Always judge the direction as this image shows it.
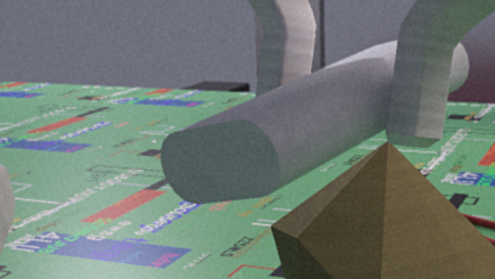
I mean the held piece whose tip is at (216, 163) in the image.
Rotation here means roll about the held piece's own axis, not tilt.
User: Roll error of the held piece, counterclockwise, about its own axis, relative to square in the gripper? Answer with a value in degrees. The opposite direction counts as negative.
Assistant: +13.6
